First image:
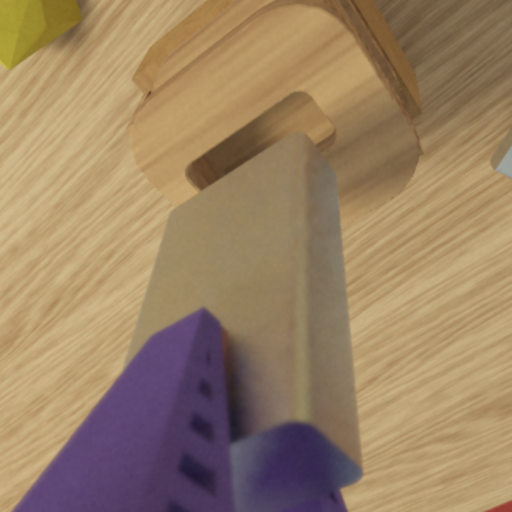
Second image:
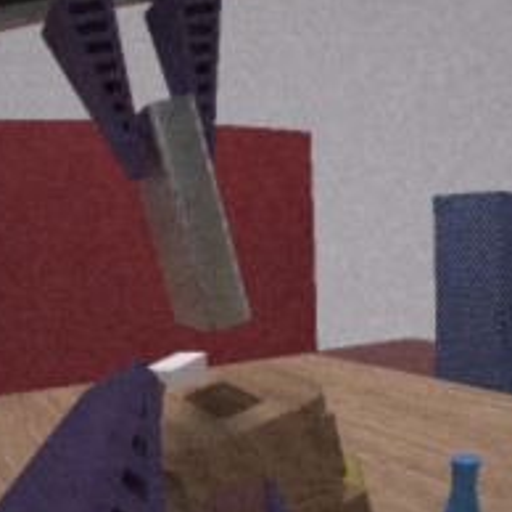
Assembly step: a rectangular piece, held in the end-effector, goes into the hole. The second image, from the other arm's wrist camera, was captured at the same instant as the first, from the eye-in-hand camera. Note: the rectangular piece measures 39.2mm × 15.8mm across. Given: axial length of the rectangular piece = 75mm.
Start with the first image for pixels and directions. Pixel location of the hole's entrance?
(260, 156)

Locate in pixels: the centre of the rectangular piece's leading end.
(250, 198)

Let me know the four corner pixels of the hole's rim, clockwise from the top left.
(180, 171), (303, 86), (342, 140), (223, 215)

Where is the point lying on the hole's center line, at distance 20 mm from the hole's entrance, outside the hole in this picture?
(255, 195)

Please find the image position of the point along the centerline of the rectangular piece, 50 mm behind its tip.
(231, 360)

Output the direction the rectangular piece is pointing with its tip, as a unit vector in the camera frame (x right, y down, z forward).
[0.00, -0.65, 0.76]

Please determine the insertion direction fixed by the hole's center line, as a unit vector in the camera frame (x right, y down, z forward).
[0.00, -0.65, 0.76]

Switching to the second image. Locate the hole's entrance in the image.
(220, 398)

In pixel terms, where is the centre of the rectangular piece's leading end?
(211, 319)

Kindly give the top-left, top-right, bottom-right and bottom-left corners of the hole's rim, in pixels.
(179, 395), (221, 379), (267, 400), (219, 420)

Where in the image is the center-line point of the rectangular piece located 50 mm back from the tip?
(173, 179)

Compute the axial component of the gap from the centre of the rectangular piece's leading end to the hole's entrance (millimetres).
29 mm

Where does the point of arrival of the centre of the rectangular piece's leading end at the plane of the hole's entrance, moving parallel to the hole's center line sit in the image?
(232, 395)

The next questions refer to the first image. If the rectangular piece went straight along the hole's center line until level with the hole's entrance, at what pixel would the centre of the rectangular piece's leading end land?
(257, 140)

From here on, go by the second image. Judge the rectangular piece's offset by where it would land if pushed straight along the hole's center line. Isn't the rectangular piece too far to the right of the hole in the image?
Yes

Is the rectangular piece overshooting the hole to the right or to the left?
right

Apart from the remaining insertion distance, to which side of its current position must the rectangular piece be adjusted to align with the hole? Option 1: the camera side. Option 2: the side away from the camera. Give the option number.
2

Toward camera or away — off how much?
1 mm toward the camera.

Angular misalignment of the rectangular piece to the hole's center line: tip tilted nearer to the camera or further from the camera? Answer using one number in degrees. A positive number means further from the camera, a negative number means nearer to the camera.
0.0

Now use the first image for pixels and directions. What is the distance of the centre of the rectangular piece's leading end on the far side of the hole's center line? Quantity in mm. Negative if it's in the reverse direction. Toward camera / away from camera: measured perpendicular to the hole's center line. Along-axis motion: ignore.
-4

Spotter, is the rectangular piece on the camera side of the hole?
Yes
